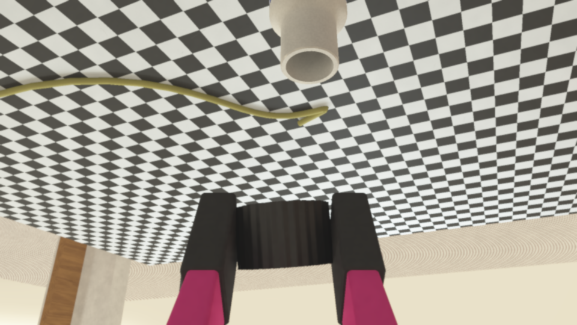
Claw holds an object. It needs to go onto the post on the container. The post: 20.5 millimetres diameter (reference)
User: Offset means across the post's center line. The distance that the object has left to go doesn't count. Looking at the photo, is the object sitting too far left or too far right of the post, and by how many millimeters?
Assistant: Too far left, 9.0 mm
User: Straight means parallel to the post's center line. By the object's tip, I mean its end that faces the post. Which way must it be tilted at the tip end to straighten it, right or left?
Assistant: right
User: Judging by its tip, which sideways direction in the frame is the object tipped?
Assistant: Left
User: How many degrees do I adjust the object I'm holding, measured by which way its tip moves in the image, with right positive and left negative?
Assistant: 3.4°
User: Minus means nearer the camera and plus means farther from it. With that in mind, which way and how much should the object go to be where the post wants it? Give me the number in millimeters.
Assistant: +9.8 mm
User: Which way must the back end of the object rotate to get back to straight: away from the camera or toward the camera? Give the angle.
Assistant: Toward the camera, 15.5°
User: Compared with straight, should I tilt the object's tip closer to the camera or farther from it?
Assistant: Farther from the camera.
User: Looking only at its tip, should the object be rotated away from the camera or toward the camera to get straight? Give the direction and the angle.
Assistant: Away from the camera, 15.5°
